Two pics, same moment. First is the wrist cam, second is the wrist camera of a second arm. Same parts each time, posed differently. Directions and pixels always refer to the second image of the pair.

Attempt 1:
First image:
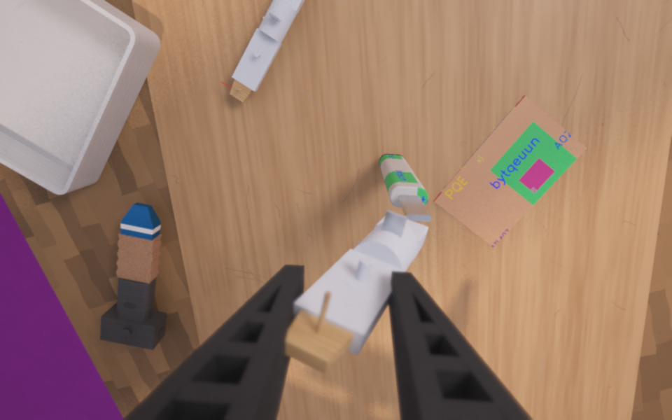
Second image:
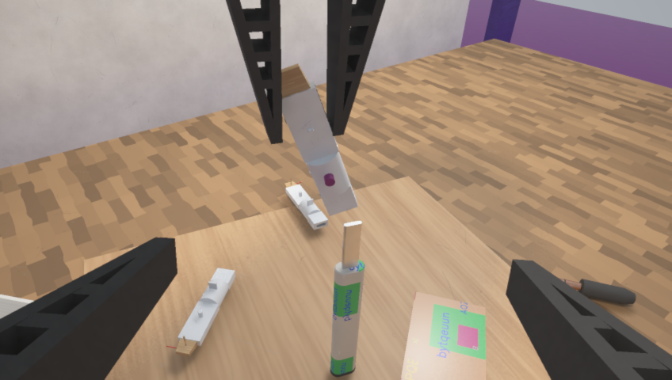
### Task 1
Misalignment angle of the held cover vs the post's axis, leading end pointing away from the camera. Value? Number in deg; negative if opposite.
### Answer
9.3
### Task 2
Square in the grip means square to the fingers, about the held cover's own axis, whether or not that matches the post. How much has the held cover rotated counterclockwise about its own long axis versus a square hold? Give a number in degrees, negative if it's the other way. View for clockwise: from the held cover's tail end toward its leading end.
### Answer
-10.4
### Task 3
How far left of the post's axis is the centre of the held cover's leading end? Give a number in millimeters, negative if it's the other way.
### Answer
5.5
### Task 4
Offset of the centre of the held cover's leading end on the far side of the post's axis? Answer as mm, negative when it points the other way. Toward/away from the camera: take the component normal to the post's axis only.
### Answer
-2.8
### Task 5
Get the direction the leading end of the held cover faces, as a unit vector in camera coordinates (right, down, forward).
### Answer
[0.29, 0.70, 0.65]

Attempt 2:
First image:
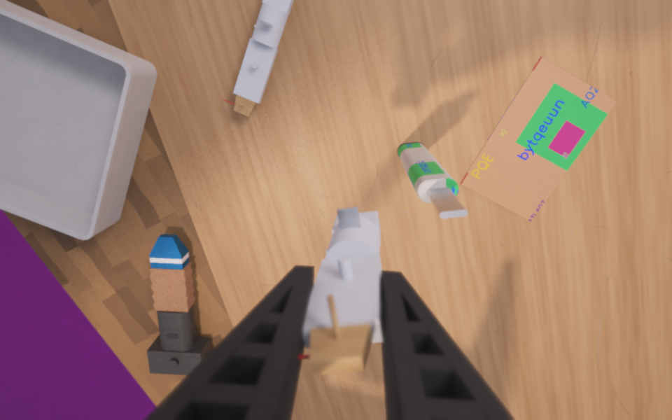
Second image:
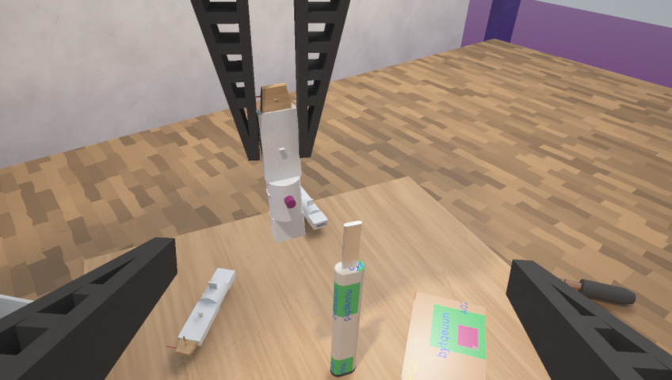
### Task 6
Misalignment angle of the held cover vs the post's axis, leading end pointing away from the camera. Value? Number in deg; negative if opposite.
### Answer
0.3
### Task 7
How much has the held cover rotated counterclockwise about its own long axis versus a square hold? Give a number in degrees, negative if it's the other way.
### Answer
12.2
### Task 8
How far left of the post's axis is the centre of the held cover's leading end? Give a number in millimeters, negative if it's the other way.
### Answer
31.2
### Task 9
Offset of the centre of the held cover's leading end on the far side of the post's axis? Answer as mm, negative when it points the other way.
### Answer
-9.6
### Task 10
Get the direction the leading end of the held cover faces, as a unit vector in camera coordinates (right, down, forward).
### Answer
[0.02, 0.82, 0.58]

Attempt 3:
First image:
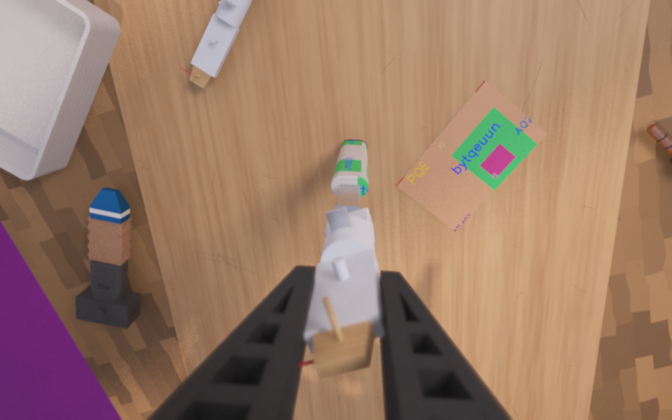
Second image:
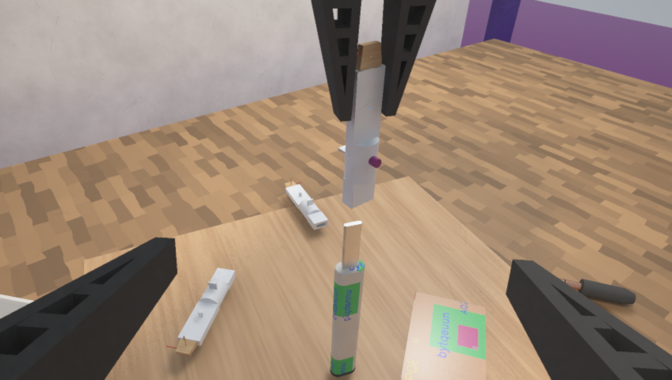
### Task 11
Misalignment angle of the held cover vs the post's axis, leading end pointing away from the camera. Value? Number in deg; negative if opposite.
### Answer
-1.3
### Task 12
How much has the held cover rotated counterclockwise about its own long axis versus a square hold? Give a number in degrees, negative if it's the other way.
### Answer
20.3
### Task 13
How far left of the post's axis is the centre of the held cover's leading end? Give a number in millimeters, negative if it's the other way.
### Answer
-1.7
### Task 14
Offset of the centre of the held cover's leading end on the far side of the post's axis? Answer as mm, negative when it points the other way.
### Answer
0.6
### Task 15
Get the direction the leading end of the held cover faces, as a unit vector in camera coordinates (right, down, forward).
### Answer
[-0.03, 0.83, 0.55]

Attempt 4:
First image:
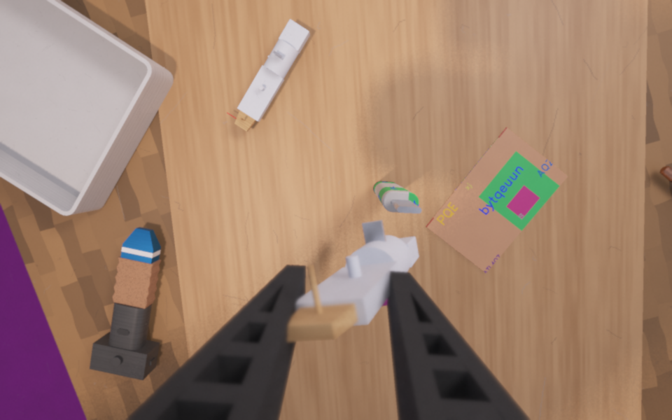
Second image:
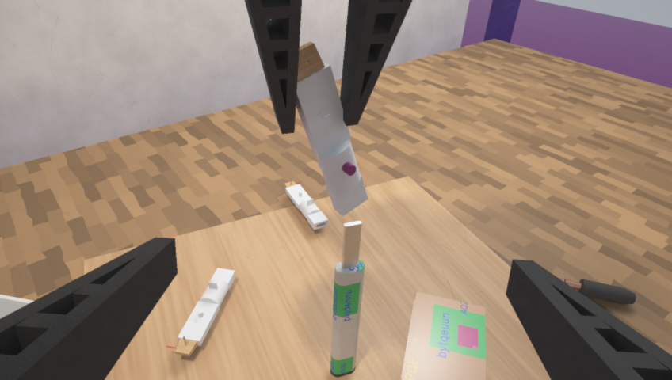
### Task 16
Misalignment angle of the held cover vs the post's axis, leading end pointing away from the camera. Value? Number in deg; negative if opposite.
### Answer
7.7
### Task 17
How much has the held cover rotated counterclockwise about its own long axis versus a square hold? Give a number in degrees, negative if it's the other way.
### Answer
14.5
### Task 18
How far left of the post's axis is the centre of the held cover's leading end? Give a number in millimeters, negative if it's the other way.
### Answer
1.4
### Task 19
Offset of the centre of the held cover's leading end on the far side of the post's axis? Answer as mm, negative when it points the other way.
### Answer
-13.1
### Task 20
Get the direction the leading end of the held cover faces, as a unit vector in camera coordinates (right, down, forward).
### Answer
[0.25, 0.73, 0.64]
